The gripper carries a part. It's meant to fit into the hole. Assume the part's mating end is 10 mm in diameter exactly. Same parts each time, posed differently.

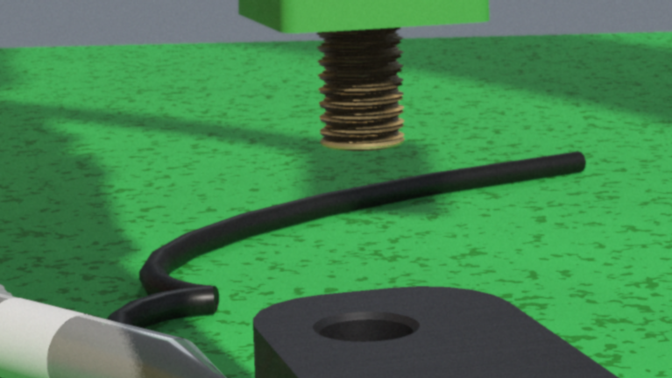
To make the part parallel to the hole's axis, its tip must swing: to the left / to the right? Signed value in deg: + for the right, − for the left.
0
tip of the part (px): (362, 143)
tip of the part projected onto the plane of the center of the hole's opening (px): (366, 326)

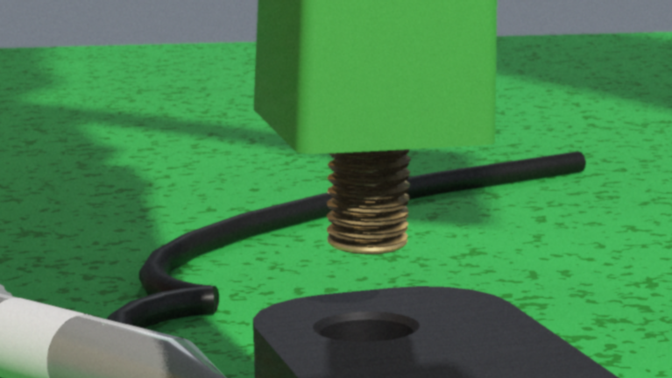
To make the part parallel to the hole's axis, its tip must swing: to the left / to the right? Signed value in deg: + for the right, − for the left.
3
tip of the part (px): (366, 242)
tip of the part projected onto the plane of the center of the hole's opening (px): (368, 311)

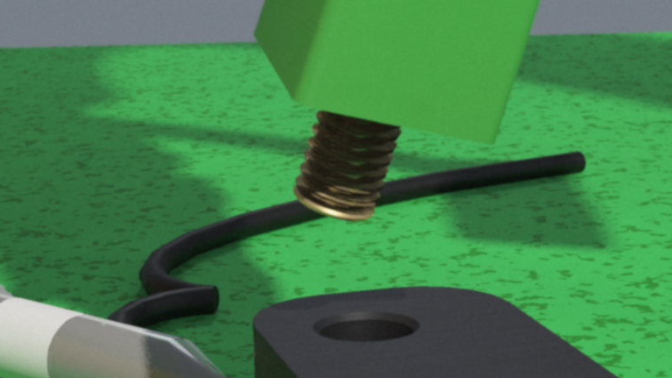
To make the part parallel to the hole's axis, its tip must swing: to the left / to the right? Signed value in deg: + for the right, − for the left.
18
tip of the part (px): (332, 203)
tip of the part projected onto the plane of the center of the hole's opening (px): (335, 333)
